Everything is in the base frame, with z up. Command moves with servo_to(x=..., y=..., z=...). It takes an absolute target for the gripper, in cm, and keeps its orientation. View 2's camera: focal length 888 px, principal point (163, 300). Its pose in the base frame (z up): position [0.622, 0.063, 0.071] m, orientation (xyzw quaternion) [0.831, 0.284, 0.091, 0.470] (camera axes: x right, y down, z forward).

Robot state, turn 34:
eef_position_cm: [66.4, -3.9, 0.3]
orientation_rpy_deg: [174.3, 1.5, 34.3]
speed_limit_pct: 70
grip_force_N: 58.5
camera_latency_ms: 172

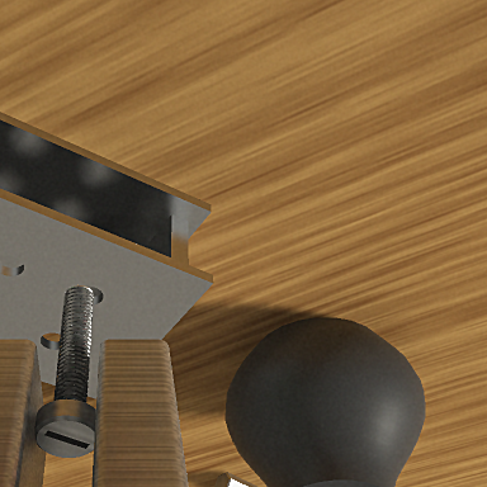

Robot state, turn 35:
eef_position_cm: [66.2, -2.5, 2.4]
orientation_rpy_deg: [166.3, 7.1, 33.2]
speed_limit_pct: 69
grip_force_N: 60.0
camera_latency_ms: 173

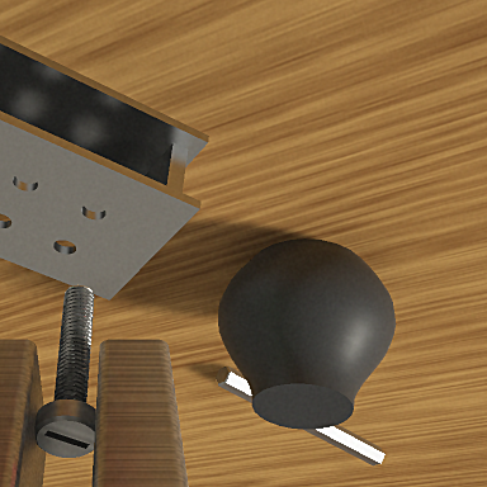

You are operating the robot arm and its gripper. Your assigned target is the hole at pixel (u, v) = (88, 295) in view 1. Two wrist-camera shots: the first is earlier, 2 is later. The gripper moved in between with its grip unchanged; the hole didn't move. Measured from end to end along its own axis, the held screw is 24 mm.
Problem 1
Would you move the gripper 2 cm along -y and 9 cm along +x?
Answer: servo_to(x=75.2, y=-4.5, z=2.4)
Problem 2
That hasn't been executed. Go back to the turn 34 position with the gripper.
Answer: servo_to(x=66.4, y=-3.9, z=0.3)
